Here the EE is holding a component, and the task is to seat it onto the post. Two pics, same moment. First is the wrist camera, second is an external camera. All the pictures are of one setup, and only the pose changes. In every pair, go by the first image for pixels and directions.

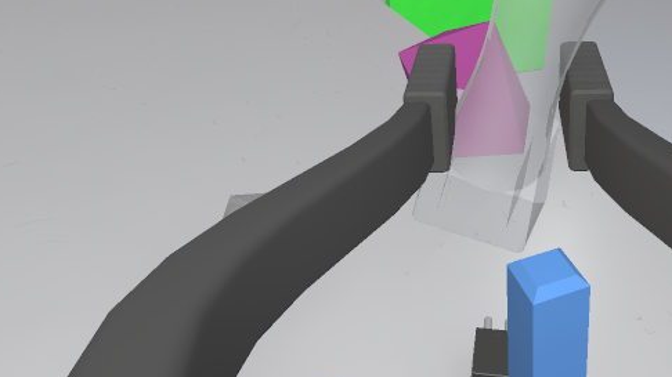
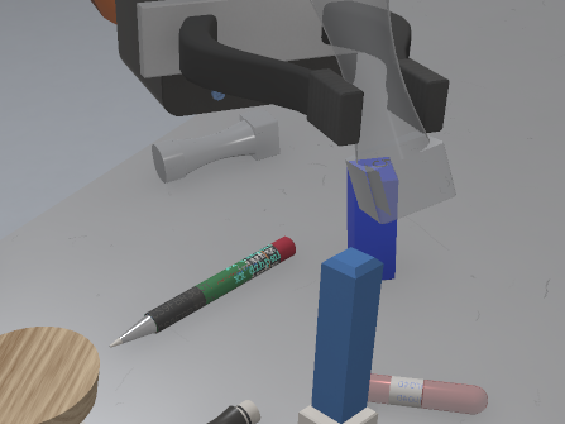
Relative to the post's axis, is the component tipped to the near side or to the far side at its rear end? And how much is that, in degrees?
Near side, 16 deg
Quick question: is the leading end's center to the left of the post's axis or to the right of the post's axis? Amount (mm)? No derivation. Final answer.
Left, 13.8 mm
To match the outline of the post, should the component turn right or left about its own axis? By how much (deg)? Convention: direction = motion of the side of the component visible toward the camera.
Right, 33 deg
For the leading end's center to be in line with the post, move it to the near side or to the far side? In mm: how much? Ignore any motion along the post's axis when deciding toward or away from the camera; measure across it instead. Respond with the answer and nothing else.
Near side, 2.6 mm
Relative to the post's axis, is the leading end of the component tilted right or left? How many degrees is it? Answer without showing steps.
Left, 15 deg
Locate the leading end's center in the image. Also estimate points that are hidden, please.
(478, 193)
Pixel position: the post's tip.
(547, 267)
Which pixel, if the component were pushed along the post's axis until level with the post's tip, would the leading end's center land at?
(480, 258)
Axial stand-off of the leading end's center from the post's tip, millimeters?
16.4 mm

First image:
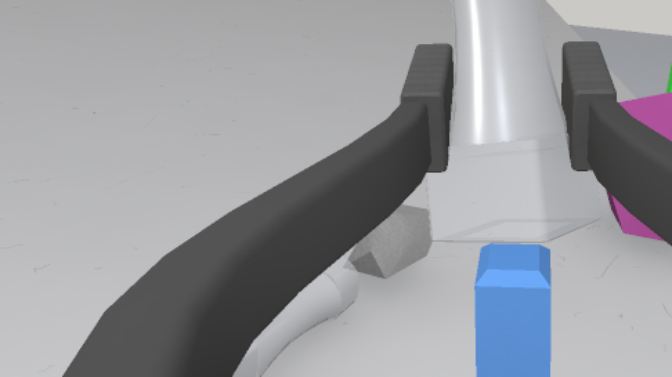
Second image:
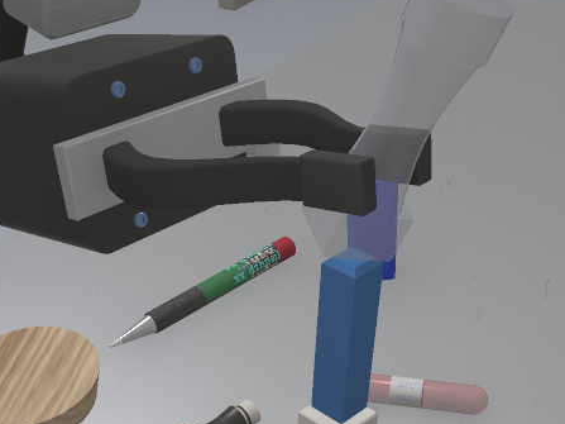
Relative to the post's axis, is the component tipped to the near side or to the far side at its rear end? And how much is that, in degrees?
Far side, 19 deg
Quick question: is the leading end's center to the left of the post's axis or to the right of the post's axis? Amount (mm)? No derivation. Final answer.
Right, 0.8 mm
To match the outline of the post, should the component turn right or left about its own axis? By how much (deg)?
Right, 28 deg
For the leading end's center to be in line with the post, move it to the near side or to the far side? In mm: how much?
Far side, 2.8 mm
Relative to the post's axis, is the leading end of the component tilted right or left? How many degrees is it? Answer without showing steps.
Right, 6 deg
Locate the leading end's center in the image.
(518, 229)
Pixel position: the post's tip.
(514, 256)
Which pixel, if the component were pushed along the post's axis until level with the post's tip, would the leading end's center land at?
(518, 264)
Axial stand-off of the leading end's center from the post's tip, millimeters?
6.6 mm

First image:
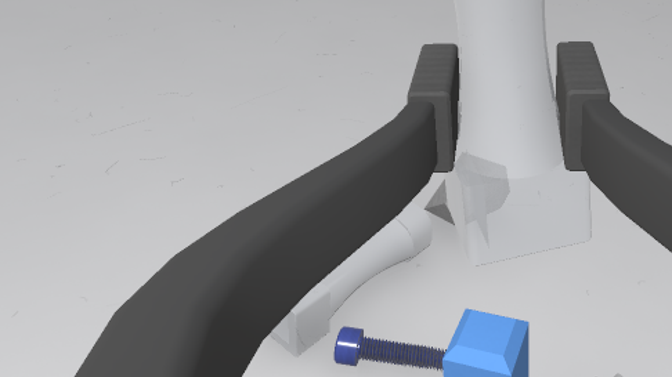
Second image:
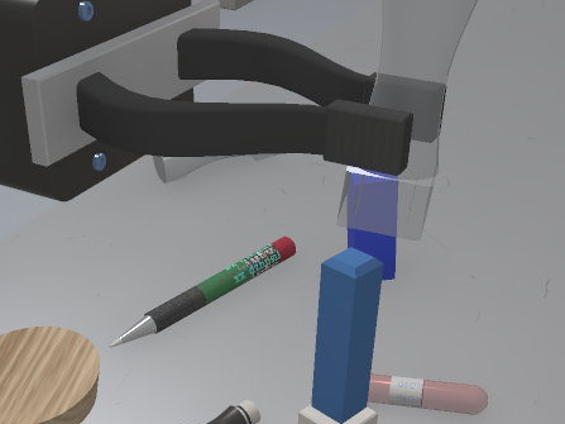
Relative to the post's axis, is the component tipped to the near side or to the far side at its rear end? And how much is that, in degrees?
Far side, 4 deg
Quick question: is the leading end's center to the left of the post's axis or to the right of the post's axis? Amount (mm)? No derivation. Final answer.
Right, 5.8 mm
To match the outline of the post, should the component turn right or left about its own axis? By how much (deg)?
Left, 32 deg
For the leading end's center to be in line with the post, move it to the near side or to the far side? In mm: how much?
Near side, 9.2 mm
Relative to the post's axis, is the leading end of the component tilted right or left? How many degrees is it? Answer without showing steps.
Right, 3 deg
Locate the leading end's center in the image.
(515, 220)
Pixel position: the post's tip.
(486, 331)
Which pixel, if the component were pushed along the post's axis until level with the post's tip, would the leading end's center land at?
(516, 295)
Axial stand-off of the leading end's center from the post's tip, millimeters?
17.8 mm

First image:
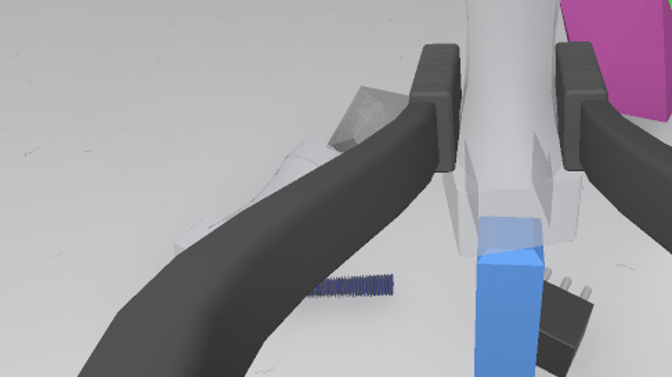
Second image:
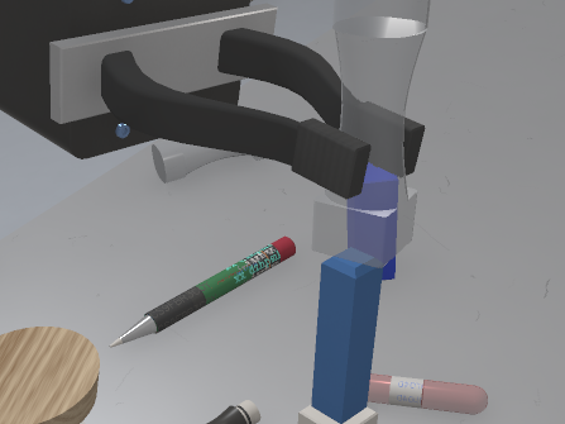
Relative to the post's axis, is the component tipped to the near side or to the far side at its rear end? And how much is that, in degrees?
Near side, 2 deg
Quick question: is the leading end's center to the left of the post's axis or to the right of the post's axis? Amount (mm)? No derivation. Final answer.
Left, 1.1 mm
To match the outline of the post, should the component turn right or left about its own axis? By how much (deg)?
Left, 13 deg
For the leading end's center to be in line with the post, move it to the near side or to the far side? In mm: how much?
Near side, 1.9 mm
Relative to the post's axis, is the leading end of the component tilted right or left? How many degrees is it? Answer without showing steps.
Right, 1 deg
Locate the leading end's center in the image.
(506, 207)
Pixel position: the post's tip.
(510, 232)
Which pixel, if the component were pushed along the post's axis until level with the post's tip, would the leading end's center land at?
(505, 225)
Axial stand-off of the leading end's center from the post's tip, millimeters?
4.5 mm

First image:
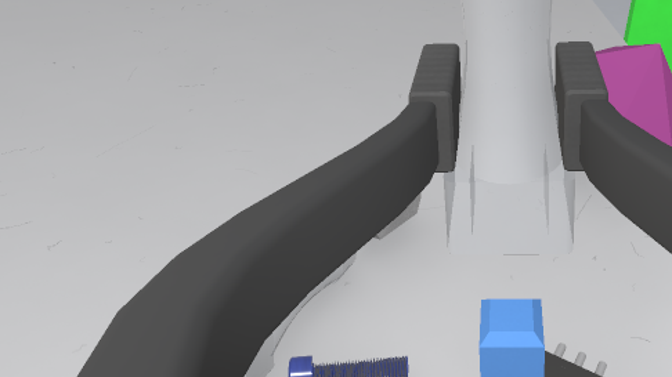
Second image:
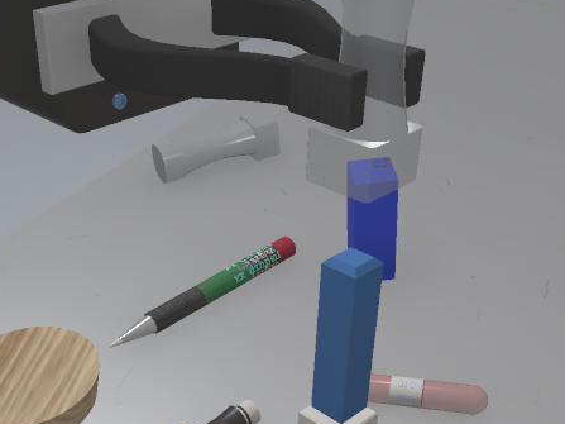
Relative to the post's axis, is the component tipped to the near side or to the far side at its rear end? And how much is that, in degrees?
0 deg
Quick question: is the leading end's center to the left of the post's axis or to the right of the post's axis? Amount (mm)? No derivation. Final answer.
0.0 mm
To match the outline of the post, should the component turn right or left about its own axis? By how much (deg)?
0 deg
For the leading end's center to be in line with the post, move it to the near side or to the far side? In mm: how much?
0.0 mm
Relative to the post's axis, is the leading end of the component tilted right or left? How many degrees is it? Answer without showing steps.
0 deg
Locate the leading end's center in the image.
(509, 216)
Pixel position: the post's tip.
(511, 314)
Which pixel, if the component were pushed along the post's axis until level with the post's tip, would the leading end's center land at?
(511, 314)
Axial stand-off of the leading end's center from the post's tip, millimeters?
24.3 mm

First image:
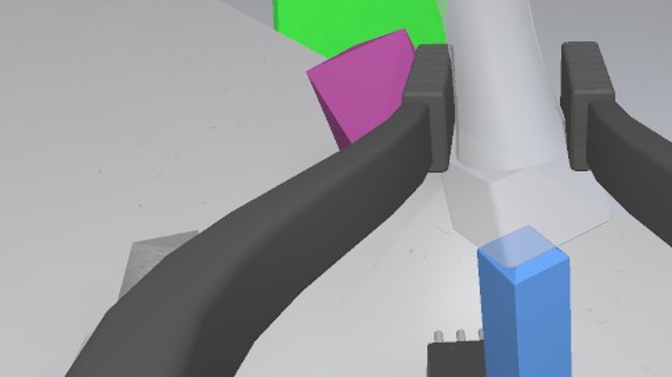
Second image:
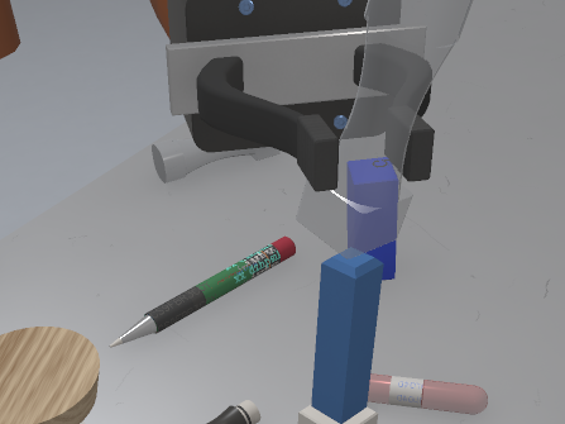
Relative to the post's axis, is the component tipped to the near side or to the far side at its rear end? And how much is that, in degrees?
Far side, 9 deg
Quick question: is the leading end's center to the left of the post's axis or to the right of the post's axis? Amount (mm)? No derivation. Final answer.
Right, 1.6 mm
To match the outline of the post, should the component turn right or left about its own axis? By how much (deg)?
Right, 3 deg
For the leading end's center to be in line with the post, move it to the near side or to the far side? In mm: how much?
Far side, 3.7 mm
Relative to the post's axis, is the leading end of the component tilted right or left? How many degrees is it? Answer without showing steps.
Right, 9 deg
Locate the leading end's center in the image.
(530, 223)
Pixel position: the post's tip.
(522, 244)
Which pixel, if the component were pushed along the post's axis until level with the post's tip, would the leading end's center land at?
(531, 256)
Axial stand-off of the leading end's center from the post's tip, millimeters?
7.4 mm
